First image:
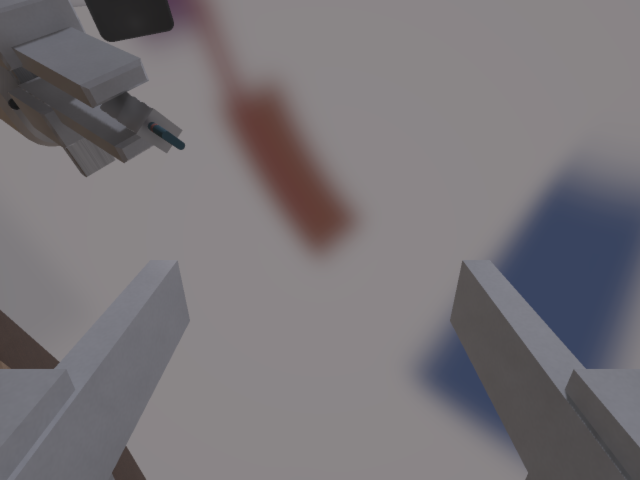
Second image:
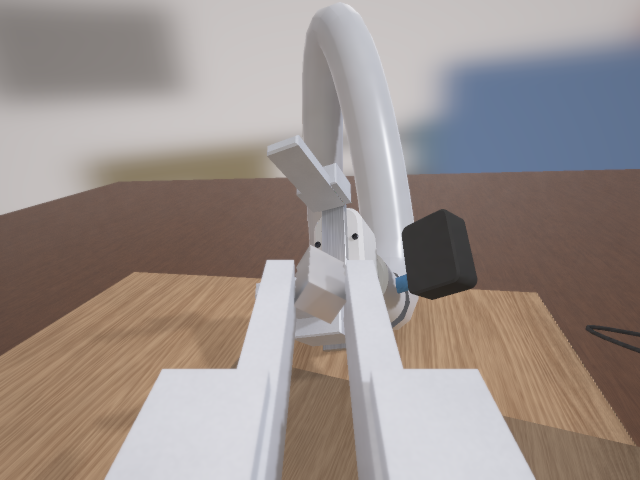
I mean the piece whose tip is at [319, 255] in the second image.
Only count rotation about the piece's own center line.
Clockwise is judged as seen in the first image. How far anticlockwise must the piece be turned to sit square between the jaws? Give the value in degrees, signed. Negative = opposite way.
-30
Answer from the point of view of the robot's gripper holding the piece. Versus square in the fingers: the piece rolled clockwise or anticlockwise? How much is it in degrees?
30° clockwise
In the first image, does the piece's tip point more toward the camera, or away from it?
Toward
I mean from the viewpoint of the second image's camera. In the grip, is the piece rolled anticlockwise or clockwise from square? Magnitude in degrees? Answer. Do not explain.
30° clockwise
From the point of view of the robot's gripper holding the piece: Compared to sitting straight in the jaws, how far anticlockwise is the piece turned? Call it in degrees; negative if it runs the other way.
-30
